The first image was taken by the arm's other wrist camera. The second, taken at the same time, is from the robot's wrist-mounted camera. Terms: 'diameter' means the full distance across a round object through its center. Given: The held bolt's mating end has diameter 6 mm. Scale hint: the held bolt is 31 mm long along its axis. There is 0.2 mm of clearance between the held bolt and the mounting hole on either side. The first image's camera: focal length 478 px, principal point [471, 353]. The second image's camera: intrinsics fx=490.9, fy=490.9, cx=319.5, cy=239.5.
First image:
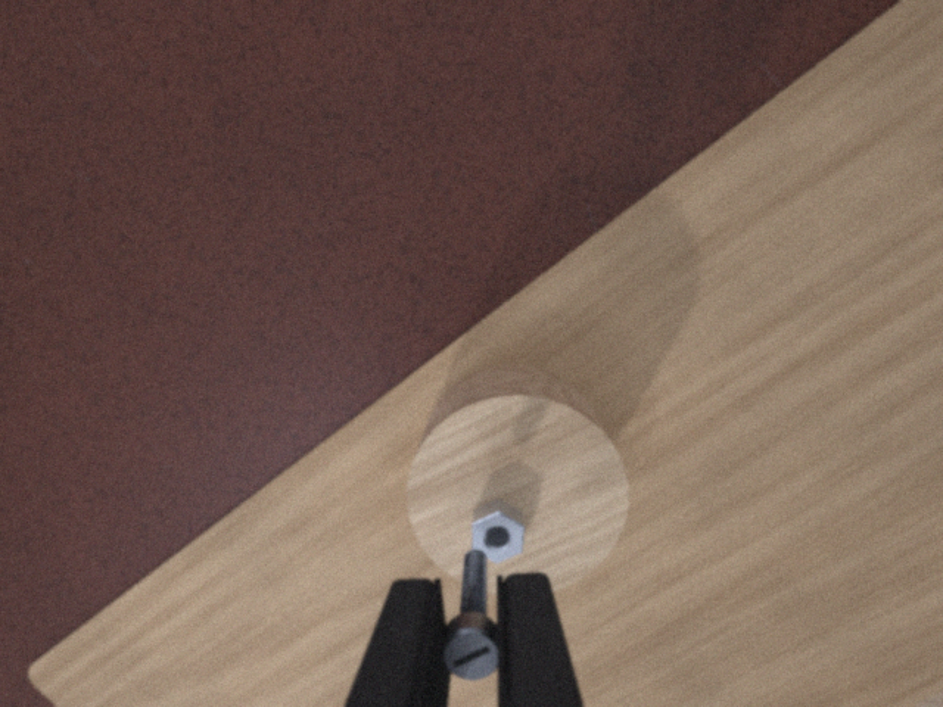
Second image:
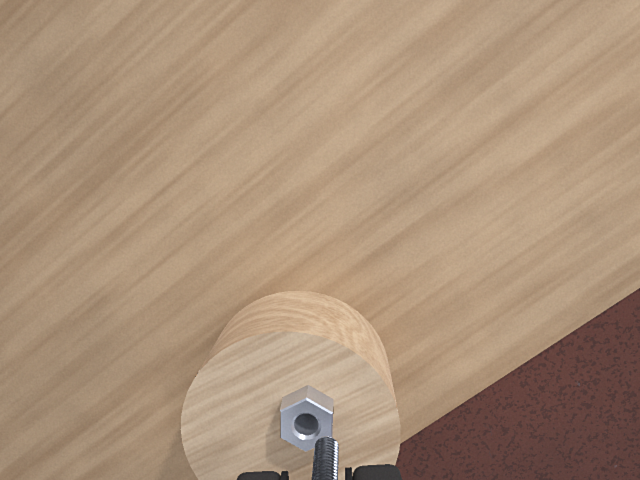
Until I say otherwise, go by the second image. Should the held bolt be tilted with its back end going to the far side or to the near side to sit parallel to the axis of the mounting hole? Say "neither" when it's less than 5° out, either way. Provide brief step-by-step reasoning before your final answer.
If it were straight, the held bolt would be seen about 36° from end-on
It's seen about 38° from end-on
Its back end leans 38 - 36 = 2° to the far side, so its tip points to the near side
Final answer: neither
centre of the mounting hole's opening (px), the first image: [497, 538]
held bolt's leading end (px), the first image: [475, 559]
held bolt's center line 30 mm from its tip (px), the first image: [471, 654]
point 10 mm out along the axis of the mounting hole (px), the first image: [498, 563]
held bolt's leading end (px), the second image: [326, 445]
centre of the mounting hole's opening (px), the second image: [306, 426]
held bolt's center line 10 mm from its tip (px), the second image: [325, 475]
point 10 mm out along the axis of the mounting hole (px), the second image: [303, 450]
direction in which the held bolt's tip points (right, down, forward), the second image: [0.05, -0.27, 0.96]
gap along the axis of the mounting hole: 8.3 mm
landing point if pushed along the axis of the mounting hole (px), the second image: [327, 425]
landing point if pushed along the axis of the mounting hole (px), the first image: [476, 539]
